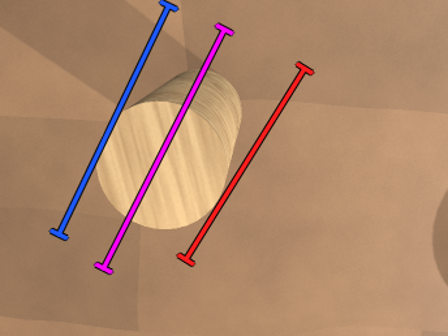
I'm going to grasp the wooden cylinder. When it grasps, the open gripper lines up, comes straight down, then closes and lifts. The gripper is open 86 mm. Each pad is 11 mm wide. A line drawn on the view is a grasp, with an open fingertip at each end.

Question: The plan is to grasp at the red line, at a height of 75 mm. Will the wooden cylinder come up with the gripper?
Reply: No.
